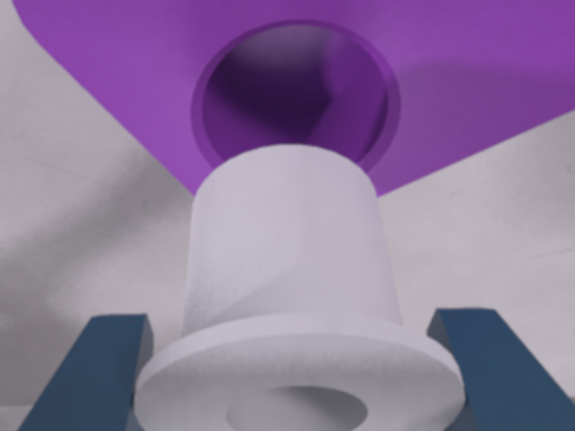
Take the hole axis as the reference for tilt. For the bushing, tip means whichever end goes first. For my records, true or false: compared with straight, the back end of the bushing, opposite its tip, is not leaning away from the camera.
False
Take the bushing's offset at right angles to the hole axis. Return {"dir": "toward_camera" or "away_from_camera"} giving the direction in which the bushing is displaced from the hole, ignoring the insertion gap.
{"dir": "toward_camera"}
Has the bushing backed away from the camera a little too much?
No
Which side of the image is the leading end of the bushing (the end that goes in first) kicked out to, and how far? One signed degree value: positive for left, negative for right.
2°
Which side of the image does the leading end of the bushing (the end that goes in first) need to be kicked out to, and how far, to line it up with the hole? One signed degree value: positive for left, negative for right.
-2°
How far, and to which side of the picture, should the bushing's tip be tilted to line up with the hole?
2° to the right
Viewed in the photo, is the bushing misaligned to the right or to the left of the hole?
Left
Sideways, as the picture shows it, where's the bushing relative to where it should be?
Too far left
